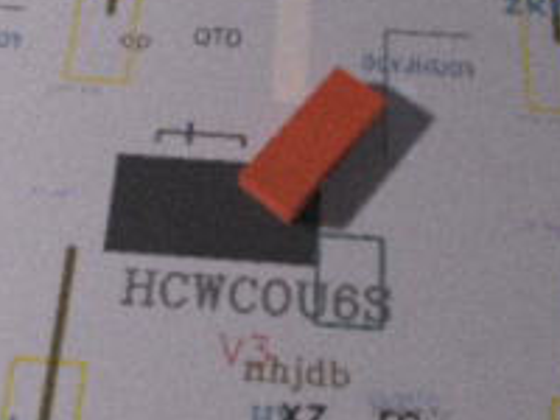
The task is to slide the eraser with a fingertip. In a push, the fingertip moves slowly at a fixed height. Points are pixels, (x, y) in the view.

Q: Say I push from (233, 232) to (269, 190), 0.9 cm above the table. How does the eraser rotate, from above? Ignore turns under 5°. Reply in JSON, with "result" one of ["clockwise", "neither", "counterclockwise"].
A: {"result": "neither"}
